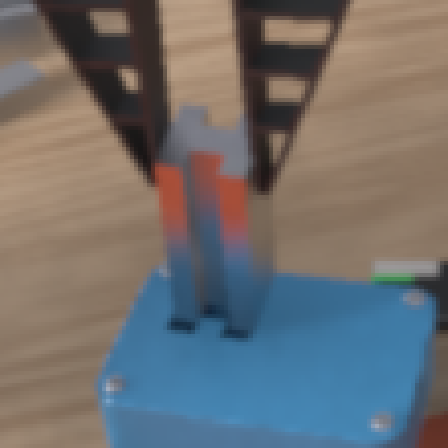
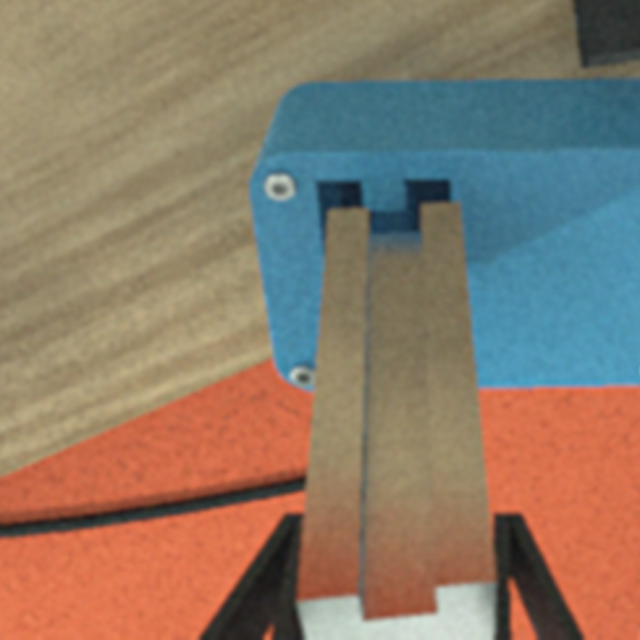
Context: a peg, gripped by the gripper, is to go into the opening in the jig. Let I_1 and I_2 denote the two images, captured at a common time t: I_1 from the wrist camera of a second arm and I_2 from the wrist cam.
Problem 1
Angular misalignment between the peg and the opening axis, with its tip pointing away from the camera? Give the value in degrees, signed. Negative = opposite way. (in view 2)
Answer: -7

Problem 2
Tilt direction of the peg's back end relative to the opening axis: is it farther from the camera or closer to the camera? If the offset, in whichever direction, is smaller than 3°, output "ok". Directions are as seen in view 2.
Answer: Farther

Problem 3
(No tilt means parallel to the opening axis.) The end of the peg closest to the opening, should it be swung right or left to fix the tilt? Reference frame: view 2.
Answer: It should be swung right.

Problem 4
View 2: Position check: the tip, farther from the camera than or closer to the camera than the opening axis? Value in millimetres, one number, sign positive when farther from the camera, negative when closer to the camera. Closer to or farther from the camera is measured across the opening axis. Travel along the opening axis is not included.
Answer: 0
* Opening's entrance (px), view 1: x=219, y=306
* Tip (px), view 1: x=225, y=294
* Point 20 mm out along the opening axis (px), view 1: x=211, y=243
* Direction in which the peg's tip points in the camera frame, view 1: [-0.01, 0.67, 0.74]
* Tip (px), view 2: x=397, y=250
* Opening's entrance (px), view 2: x=386, y=232
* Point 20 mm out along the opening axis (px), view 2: x=375, y=328
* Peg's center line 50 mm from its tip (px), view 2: x=401, y=614
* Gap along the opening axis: 4 mm
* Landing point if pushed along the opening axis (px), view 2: x=399, y=232
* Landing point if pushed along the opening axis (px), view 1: x=227, y=307

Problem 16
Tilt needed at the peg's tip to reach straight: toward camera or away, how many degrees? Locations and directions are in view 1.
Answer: Toward, 9°

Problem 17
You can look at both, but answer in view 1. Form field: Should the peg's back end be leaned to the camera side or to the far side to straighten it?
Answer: The back end should be leaned 9° to the far side.
